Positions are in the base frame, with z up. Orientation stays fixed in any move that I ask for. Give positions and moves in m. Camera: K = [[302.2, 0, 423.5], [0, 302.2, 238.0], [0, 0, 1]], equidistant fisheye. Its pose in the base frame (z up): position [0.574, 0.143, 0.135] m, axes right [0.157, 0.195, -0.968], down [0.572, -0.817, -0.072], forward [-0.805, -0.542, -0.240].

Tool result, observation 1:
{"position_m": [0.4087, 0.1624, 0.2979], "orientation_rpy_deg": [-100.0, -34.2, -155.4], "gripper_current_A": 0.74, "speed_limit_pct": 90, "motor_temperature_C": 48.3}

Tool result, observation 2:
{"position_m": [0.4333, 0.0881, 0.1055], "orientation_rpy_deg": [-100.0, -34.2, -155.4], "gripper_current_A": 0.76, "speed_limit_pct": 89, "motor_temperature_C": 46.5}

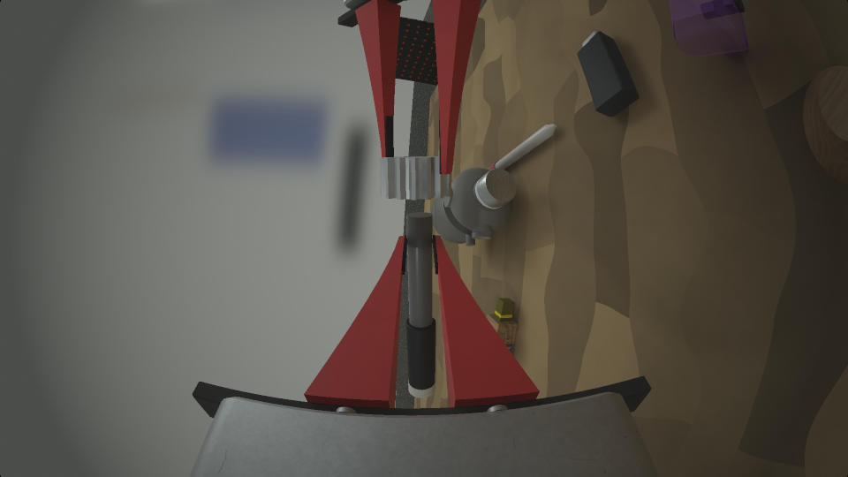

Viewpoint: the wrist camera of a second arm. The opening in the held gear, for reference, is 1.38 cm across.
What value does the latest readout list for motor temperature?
46.5 C
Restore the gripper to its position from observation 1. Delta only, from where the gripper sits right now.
[-0.0246, 0.0743, 0.1924]
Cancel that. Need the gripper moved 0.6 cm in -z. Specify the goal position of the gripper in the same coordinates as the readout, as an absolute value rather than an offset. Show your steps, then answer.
Now at [0.4333, 0.0881, 0.1055]
Move by [0.0000, 0.0000, -0.0060]
x: 0.4333 + 0.0000 = 0.4333
y: 0.0881 + 0.0000 = 0.0881
z: 0.1055 - 0.0060 = 0.0995
So: [0.4333, 0.0881, 0.0995]
